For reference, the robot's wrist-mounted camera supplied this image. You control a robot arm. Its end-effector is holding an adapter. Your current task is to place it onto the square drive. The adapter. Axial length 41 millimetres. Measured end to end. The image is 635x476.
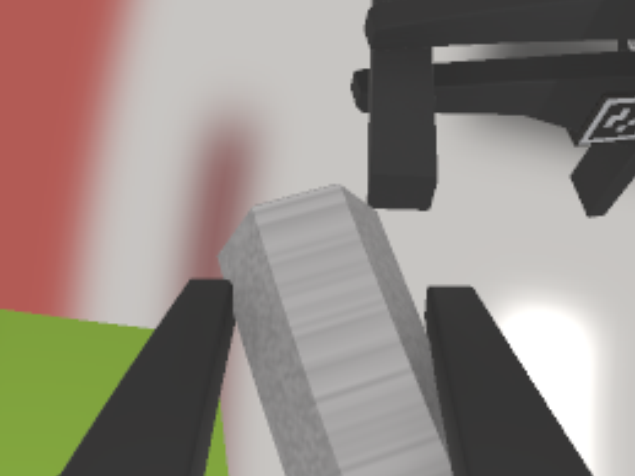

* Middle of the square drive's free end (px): [401, 193]
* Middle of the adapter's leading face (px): [297, 231]
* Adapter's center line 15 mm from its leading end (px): [337, 345]
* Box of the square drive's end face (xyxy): [366, 174, 438, 210]
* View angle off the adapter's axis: 62 degrees
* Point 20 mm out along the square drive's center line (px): [403, 323]
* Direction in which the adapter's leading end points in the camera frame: [-0.37, -0.84, 0.39]
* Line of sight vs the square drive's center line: 59 degrees
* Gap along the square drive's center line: 14 mm
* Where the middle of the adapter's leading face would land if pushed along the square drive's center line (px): [303, 135]

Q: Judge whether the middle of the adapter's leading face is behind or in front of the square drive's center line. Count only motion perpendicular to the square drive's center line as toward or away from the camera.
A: In front

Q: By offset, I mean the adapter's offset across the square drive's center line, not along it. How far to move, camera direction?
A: 14 mm away from the camera.

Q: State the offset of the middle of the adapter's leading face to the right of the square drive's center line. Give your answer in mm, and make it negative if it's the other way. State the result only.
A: -13

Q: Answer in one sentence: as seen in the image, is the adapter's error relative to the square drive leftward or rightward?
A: Its error is leftward.

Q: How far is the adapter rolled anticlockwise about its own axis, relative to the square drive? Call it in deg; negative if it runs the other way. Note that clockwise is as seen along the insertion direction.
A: 0
